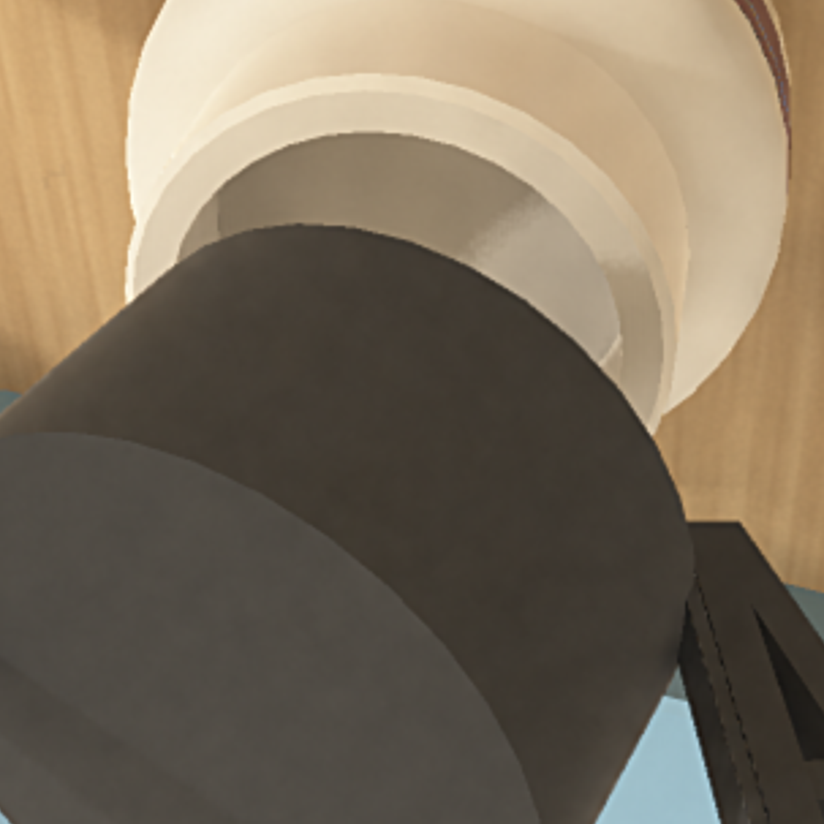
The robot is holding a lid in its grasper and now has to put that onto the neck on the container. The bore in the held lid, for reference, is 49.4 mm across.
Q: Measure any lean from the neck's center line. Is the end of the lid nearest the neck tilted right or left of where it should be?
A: right

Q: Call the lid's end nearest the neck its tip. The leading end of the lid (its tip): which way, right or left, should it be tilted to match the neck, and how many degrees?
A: Left, 14.6°

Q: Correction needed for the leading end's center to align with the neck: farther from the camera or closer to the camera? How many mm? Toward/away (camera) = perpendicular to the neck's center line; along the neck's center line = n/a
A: 4.9 mm closer

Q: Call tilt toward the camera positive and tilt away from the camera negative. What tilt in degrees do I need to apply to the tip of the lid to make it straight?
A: -3.7°

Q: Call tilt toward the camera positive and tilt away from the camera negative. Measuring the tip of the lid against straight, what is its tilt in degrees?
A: +3.7°

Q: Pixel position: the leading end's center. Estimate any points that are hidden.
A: [382, 518]

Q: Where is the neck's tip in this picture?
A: [388, 345]

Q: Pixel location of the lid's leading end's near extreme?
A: [469, 263]

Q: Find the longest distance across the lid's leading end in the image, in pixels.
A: 651

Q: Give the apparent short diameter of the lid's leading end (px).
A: 455

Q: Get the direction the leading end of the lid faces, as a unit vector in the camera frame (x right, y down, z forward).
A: [0.49, -0.58, 0.65]

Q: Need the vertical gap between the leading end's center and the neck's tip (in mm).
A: 16.1

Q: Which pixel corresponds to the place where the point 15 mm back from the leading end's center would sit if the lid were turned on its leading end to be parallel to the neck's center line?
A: [340, 645]

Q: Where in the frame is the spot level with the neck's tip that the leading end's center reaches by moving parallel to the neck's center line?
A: [419, 404]

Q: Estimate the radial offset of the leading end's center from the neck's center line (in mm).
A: 6.4
